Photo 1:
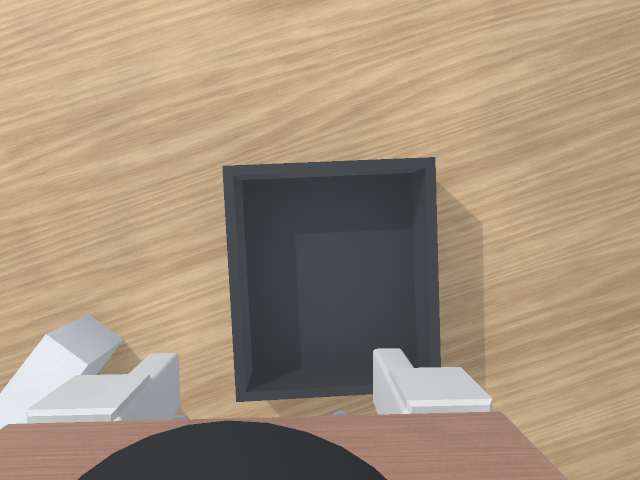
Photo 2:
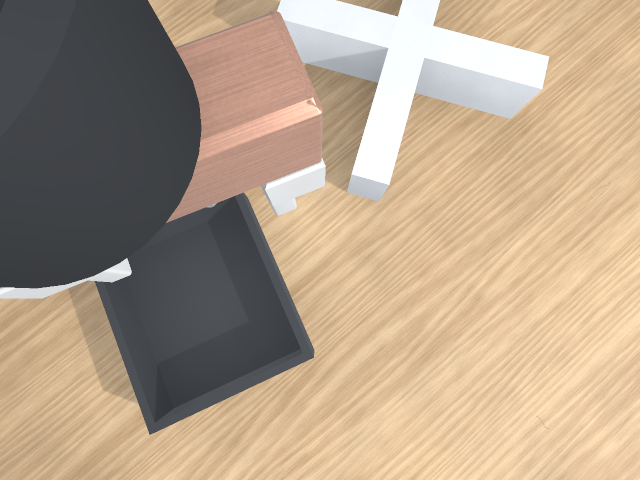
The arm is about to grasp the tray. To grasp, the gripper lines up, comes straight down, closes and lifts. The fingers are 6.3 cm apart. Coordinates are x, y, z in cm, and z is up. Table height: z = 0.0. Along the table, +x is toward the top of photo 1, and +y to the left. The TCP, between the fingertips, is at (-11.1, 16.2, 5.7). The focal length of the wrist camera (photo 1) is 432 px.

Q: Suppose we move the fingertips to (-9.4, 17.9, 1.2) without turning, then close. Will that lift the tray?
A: Yes

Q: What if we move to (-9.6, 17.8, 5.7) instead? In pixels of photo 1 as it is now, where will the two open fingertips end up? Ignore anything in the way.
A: (130, 336) and (325, 332)

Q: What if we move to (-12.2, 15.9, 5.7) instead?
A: (191, 414) and (381, 409)

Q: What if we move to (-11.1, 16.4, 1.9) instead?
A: (202, 344) and (353, 341)

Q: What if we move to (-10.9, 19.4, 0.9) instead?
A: (137, 333) and (282, 330)

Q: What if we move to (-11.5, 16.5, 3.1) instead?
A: (192, 364) and (354, 360)

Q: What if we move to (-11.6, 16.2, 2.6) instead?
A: (203, 361) and (360, 358)

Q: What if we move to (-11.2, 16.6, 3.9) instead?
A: (183, 363) and (354, 359)
